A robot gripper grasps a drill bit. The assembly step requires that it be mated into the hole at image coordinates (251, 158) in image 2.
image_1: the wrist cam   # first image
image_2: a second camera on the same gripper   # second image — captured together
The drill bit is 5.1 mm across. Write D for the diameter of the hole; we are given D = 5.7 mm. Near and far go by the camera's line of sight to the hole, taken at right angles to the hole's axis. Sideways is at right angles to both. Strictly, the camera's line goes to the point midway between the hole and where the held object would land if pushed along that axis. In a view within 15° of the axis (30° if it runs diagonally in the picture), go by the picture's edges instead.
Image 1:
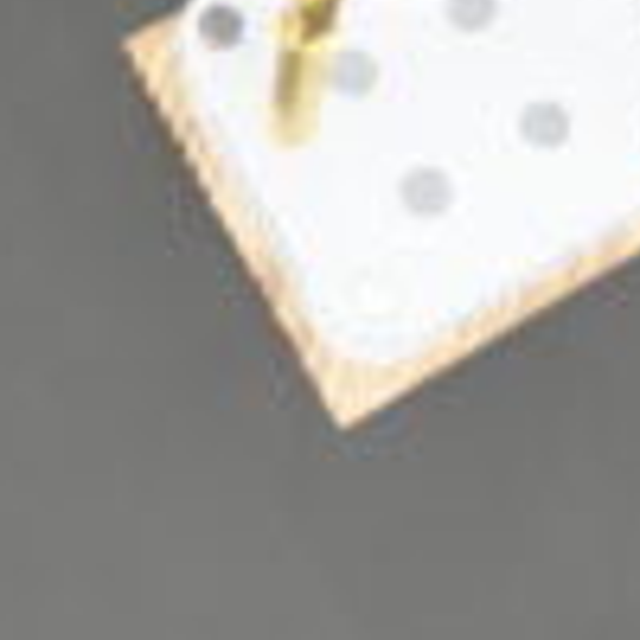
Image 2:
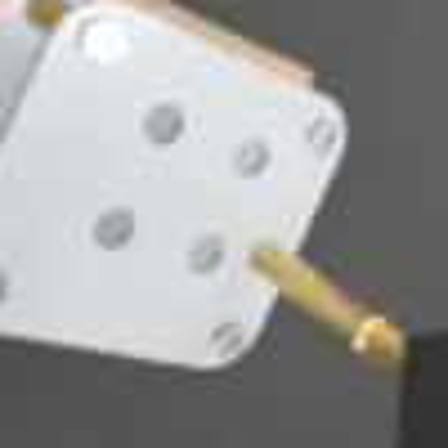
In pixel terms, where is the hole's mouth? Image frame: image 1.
(425,191)
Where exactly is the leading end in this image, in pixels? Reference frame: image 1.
(291,129)
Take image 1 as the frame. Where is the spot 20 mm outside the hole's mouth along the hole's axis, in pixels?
(446,140)
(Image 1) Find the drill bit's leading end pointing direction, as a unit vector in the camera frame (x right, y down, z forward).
[-0.07, 0.40, 0.91]
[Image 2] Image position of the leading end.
(262,254)
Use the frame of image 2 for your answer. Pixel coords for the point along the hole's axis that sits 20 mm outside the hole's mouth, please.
(336,205)
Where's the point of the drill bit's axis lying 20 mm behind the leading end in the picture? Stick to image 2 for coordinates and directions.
(337,309)
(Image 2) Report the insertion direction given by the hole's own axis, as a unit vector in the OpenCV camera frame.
[-0.70, -0.32, 0.64]
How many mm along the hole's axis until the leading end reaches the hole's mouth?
0.5 mm
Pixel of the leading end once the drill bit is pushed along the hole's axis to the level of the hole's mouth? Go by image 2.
(260,253)
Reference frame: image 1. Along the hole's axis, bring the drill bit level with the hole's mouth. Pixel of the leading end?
(291,130)
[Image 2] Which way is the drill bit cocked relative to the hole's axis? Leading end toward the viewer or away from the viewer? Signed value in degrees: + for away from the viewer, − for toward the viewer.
3
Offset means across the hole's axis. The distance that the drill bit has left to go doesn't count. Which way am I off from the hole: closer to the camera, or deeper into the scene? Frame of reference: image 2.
Deeper into the scene.
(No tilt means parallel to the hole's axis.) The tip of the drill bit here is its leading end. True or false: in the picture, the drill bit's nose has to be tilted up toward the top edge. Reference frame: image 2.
False
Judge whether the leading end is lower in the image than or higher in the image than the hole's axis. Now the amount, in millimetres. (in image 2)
10.9 mm lower
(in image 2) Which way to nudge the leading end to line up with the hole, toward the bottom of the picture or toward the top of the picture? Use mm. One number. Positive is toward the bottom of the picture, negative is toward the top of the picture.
-10.9
